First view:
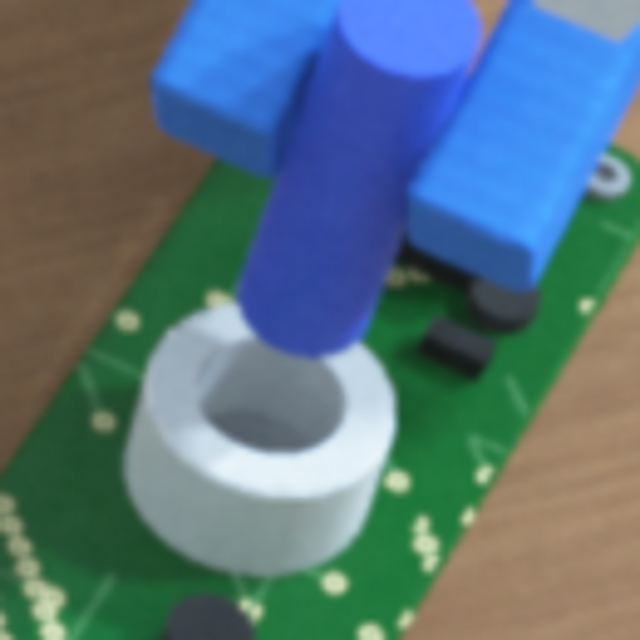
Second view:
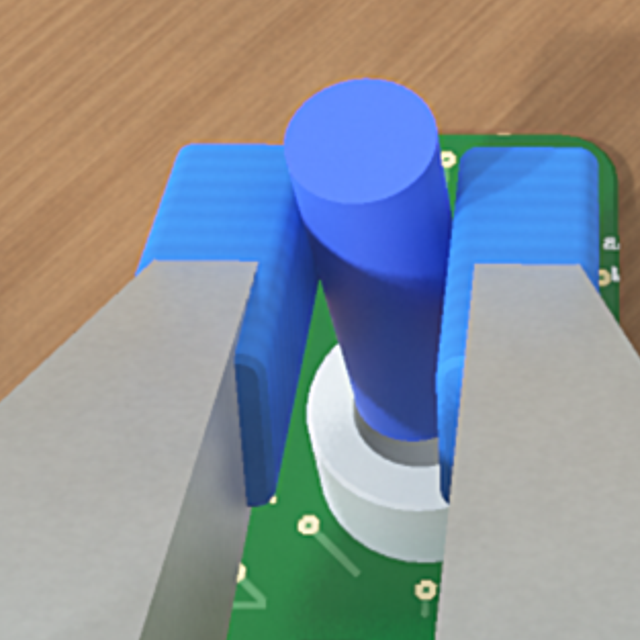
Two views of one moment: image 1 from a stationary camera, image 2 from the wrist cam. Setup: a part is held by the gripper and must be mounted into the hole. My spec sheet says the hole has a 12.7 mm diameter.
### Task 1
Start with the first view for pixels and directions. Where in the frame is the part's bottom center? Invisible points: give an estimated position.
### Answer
x=302, y=305
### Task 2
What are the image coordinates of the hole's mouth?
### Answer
x=270, y=395
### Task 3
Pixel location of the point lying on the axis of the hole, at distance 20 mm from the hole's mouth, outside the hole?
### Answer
x=316, y=241
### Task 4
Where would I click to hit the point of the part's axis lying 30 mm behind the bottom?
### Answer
x=391, y=68
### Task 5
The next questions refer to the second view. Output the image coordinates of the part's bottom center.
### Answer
x=417, y=384
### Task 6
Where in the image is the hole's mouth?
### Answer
x=422, y=404
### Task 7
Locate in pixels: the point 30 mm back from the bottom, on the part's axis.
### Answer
x=370, y=184
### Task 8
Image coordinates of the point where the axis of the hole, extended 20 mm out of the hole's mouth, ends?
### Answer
x=406, y=286
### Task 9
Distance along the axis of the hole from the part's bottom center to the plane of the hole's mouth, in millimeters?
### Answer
8.8 mm
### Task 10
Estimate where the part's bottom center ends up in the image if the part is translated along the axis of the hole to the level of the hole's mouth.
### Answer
x=424, y=432
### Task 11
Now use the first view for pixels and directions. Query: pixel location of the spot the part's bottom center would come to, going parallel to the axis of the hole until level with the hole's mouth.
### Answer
x=282, y=371
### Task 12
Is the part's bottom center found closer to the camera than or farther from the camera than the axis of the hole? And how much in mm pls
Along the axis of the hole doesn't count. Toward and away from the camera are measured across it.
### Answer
farther, 2.9 mm
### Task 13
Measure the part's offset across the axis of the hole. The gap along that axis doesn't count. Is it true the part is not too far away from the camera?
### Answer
No
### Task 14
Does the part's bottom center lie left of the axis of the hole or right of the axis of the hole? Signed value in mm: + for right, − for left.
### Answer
0.4
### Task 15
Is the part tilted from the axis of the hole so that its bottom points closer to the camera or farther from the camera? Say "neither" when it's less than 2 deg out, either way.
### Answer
neither
